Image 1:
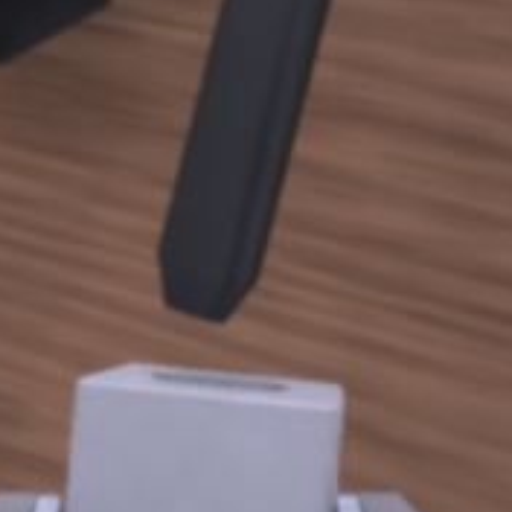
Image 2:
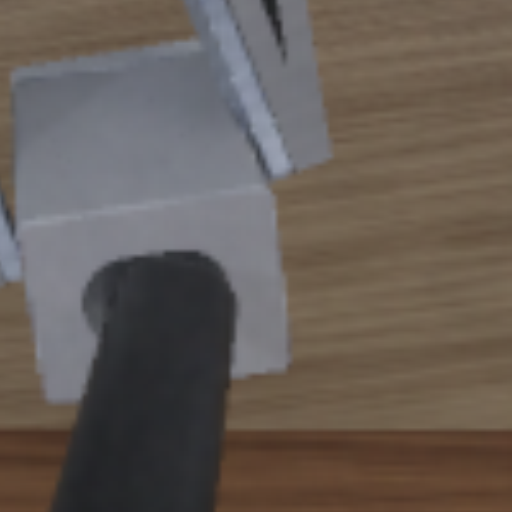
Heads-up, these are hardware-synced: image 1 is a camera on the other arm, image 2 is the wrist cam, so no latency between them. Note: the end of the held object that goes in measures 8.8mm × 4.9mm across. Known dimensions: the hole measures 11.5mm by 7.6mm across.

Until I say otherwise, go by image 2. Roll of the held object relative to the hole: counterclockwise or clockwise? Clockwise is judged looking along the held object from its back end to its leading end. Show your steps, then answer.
Across its leading end, its midline runs from [144, 270] to [215, 286]
Matched to the hole, that would run from [144, 281] to [215, 275]
So it's rolled about 19° clockwise
So: clockwise
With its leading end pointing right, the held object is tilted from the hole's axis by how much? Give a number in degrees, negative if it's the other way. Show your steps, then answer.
Leading end at [179, 278]
30 mm back along its center line: [138, 487]
If it were straight, that would be at [239, 496]
The difference has a component of 96.1 px left
At about 18.04 px/mm, that's 96.1 / 18.04 = 5.3 mm
Its back end leans asin(5.3 / 30) = 10° that way, so its leading end points right
So: 10
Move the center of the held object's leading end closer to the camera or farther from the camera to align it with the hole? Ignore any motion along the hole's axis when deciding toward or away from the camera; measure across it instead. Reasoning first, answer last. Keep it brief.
Image 2: leading end at [179, 278], hole at [156, 299]
Image 1: leading end at [194, 314], hole at [219, 381]
Let g be the gap along the axis, d the offset away from image 2's camera, and s the offset to the right in image 2
s ≈ 2.1 mm
In image 2 it looks -1.1 mm out along the axis: 0.42 g + 0.91 d - 0.02 s = -1.1
In image 1 it looks 5.0 mm out along the axis: 0.99 g + 0.11 d + 0.01 s = 5.0
Solving: g = 5.4 mm, d = -3.7 mm
So: farther
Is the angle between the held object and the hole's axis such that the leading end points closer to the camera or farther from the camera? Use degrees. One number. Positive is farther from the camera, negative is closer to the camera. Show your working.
Leading end at [179, 278]
30 mm back along its center line: [138, 487]
If it were straight, that would be at [239, 496]
The difference has a component of 26.1 px closer to the camera
At about 15.86 px/mm, that's 26.1 / 15.86 = 1.6 mm
Its back end leans asin(1.6 / 30) = 3° that way, so its leading end points farther from the camera
So: 3
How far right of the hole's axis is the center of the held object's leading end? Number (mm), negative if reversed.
2.1
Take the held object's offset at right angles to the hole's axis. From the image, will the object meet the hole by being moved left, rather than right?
Yes
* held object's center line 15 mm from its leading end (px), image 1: [242, 129]
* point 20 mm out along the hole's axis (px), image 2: [186, 427]
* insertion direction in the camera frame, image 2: [0.00, -0.30, 0.95]
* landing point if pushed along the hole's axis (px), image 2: [172, 249]
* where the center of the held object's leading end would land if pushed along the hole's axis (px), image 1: [189, 383]
